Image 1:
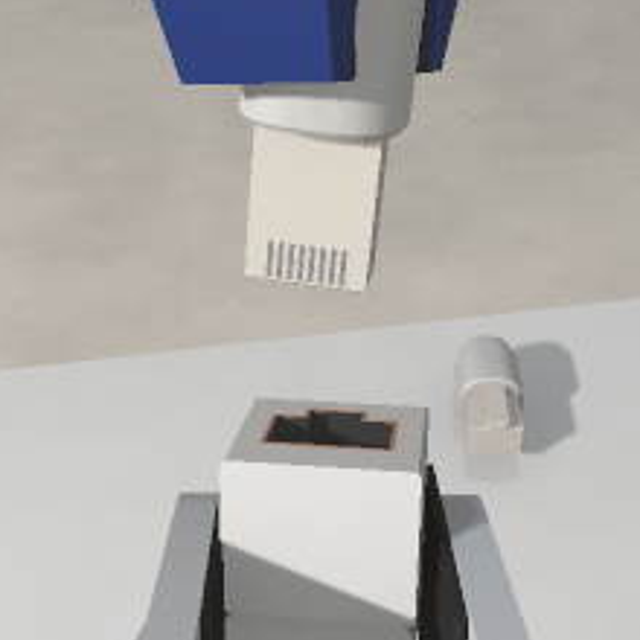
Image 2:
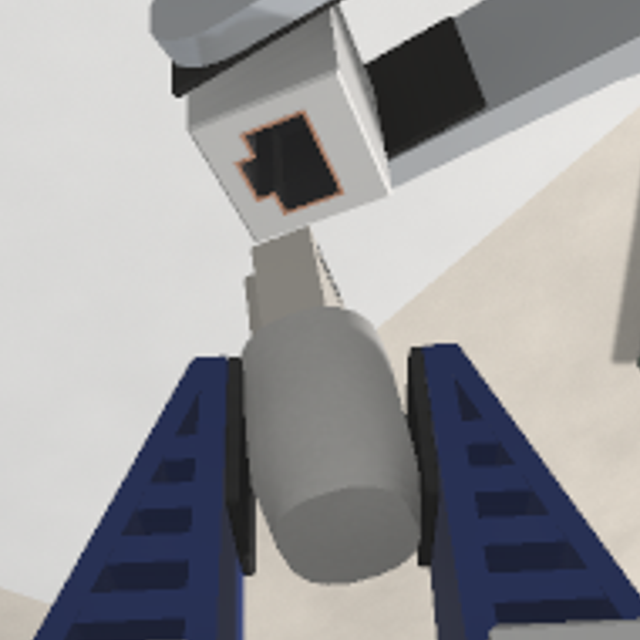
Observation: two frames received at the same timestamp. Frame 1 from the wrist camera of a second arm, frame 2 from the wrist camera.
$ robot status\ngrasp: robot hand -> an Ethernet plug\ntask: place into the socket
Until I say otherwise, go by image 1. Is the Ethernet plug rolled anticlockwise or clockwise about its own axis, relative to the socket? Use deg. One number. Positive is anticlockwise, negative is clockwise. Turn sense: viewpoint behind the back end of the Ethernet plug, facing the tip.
-2.1

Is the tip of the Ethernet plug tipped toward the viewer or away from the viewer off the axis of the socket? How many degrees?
6.1 degrees away

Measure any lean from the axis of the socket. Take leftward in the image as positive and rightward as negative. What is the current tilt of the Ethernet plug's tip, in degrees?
4.3°

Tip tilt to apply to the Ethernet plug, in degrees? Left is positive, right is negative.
-4.3°

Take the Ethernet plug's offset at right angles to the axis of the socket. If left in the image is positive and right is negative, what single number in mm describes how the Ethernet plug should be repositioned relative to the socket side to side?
-2.3 mm

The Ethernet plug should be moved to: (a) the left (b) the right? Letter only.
b

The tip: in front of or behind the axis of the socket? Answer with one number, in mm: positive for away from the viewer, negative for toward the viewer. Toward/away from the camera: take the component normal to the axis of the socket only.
1.6

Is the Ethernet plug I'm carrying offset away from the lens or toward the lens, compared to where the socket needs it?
It's offset away from the lens.
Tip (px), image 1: (310, 274)
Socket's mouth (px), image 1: (330, 432)
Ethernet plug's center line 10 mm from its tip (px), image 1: (319, 173)
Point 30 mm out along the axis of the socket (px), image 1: (336, 127)
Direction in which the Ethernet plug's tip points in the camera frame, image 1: [-0.08, 0.89, 0.45]
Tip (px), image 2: (298, 275)
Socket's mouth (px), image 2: (293, 164)
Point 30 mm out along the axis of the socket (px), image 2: (310, 355)
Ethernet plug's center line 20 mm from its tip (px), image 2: (322, 401)
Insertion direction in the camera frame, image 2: [-0.06, -0.77, 0.63]
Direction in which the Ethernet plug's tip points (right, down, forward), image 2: [-0.12, -0.69, 0.71]
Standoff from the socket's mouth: 15.7 mm
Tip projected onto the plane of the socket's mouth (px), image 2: (291, 183)
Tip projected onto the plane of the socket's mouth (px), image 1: (308, 425)
